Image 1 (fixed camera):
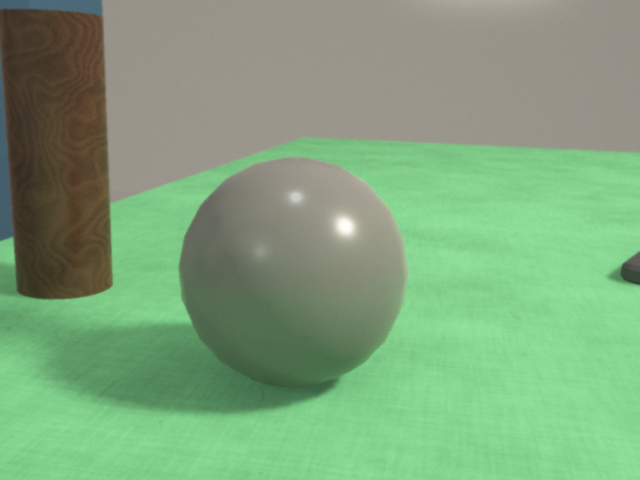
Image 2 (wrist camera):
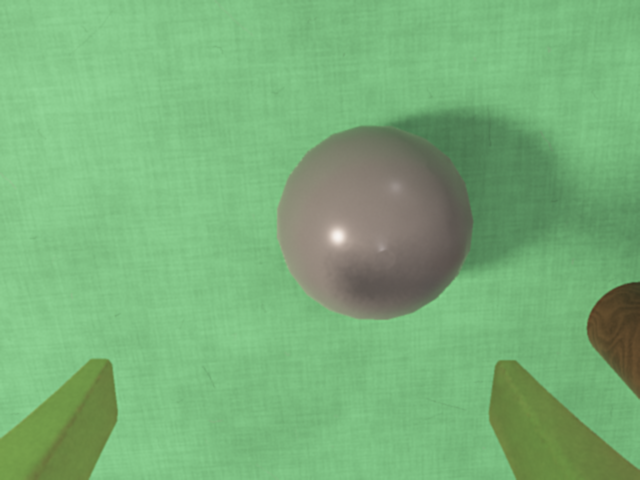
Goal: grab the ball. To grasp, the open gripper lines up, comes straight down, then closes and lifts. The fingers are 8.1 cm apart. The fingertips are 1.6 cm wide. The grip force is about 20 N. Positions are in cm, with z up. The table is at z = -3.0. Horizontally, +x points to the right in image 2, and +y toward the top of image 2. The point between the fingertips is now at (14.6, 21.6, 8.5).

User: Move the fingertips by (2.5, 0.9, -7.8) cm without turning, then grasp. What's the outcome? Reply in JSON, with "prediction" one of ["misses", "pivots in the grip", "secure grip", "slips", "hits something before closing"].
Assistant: {"prediction": "secure grip"}

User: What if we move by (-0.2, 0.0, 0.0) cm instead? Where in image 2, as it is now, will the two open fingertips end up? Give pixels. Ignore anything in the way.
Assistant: (107, 388) and (483, 389)
